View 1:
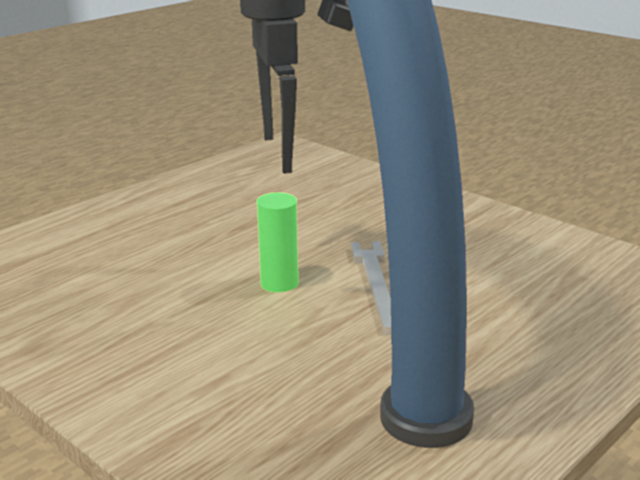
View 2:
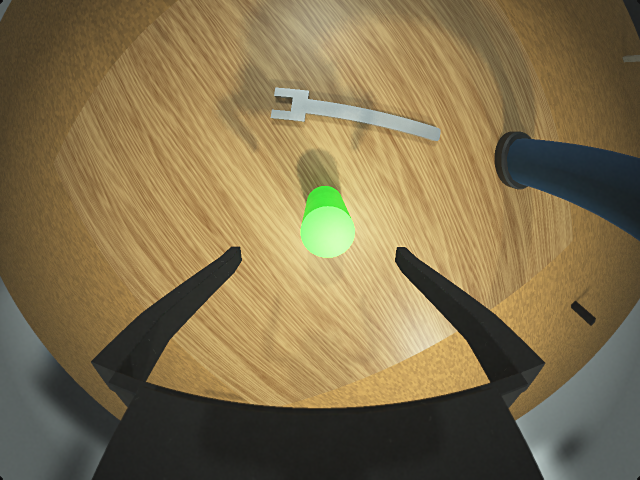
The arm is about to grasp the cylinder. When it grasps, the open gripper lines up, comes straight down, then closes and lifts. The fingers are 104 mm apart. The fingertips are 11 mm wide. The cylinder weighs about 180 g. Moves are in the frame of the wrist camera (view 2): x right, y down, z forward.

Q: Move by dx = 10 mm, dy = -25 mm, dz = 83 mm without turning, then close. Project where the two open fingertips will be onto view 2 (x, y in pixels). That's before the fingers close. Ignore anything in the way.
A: (276, 224) and (380, 224)

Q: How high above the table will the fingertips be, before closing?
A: 81 mm

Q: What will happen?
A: It's held firmly, and lifts cleanly.
